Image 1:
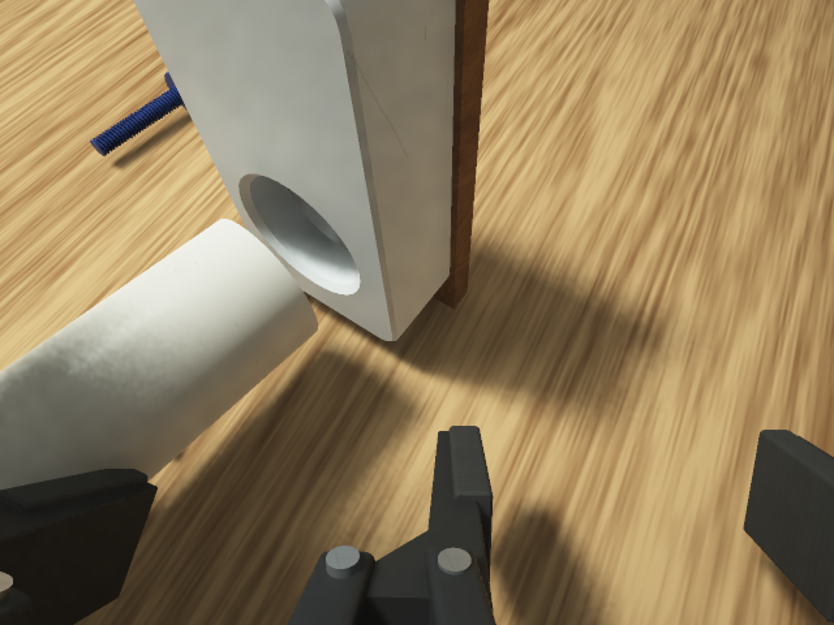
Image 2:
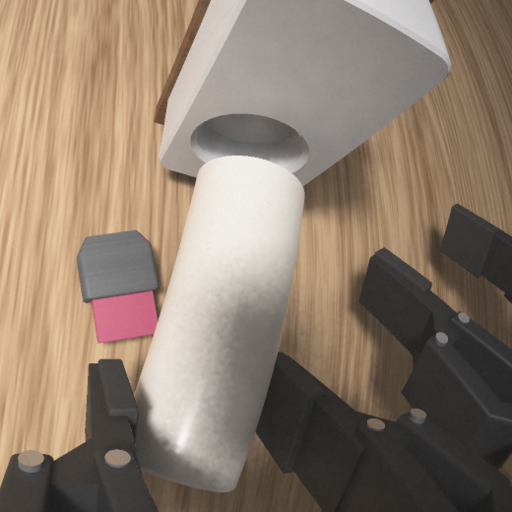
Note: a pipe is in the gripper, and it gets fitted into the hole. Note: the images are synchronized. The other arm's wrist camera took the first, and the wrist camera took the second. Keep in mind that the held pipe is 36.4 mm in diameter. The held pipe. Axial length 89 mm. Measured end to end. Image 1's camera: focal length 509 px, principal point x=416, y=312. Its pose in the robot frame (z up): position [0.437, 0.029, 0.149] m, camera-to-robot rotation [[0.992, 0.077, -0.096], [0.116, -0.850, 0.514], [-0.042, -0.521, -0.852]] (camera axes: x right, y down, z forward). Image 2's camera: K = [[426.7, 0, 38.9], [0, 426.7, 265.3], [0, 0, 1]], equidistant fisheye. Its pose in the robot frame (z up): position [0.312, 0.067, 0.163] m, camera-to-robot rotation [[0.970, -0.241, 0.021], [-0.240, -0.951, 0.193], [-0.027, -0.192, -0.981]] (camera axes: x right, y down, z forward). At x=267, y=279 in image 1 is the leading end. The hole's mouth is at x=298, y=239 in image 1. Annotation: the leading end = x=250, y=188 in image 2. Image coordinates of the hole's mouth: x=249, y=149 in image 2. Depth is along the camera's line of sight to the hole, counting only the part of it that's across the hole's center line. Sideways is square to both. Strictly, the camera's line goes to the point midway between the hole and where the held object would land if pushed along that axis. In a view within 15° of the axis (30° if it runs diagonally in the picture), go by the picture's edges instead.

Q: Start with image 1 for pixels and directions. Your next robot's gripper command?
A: Swing the pipe's back end 6° down in the image, pivoting on its leading end. Shift the pipe 1.8 mm up in the image and 0.6 mm away from the camera. Then push it straight in.
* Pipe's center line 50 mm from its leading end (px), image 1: x=86, y=421
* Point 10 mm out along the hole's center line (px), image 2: x=247, y=175
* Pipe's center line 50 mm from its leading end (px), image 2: x=217, y=339
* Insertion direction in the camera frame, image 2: [0.25, -0.95, 0.18]
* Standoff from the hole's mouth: 14.0 mm
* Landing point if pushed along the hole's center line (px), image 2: x=253, y=151
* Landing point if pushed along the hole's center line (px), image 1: x=304, y=243

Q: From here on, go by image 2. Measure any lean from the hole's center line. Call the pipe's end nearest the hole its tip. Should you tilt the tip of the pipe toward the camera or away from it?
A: toward

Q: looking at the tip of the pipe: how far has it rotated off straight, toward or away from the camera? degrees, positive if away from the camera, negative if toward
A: +5°

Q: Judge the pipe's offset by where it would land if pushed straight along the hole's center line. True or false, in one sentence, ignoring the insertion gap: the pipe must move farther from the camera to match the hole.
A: False, it must not move farther from the camera.
